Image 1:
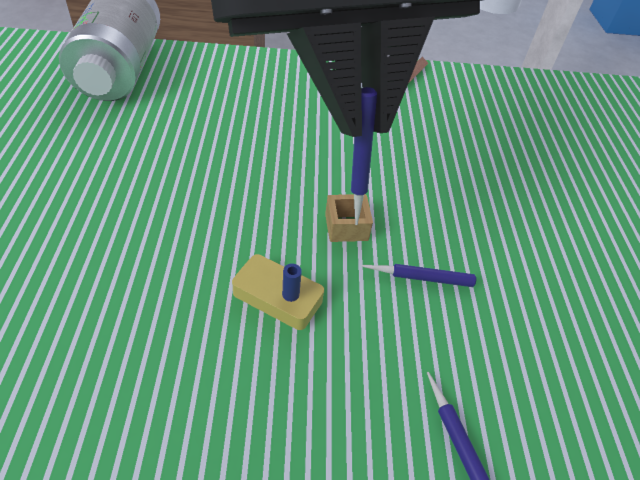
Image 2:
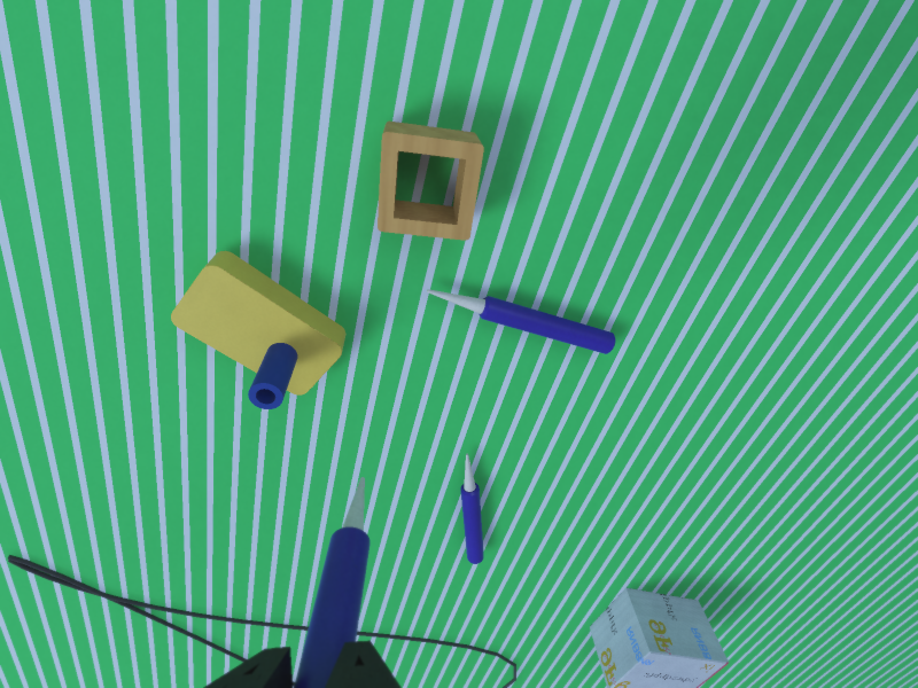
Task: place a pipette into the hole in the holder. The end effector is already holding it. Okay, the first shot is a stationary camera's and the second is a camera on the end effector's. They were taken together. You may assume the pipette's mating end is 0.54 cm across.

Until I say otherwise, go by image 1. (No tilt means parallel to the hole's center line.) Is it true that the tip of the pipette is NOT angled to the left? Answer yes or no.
yes

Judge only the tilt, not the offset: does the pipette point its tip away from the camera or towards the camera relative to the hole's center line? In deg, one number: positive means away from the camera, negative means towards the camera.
-8

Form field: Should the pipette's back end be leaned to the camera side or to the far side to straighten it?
The back end should be leaned 8° to the camera side.

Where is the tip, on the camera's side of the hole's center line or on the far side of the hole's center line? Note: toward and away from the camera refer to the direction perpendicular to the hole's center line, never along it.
Far side

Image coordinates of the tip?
(356, 224)

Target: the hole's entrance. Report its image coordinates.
(292, 270)

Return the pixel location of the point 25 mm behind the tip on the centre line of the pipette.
(359, 184)

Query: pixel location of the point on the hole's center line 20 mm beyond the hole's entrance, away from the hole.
(293, 247)

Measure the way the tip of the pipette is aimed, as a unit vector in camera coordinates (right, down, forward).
[-0.01, 0.77, 0.64]

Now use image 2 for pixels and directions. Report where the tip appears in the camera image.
(362, 478)

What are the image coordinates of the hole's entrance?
(265, 396)

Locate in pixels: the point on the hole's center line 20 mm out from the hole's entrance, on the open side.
(247, 441)

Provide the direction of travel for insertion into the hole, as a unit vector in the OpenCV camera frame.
[-0.08, -0.54, 0.84]

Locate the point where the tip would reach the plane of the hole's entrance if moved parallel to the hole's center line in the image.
(372, 396)

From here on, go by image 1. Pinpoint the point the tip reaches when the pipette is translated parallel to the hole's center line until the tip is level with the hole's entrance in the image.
(348, 265)
